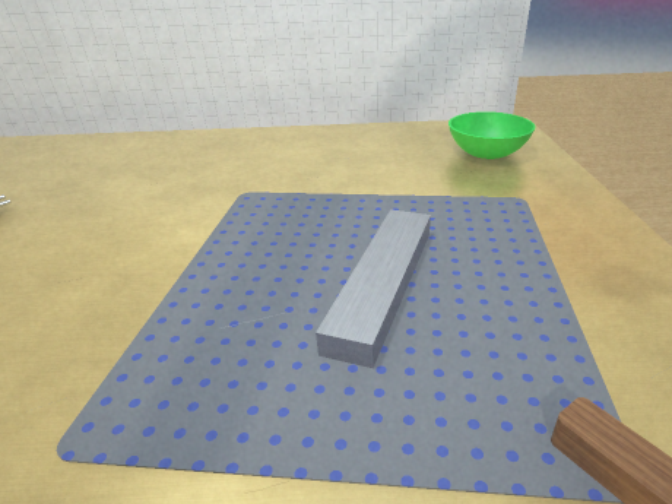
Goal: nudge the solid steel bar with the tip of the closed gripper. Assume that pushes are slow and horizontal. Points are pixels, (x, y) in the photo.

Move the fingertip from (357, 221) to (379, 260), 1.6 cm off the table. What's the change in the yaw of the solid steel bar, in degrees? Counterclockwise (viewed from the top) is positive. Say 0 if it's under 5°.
-12
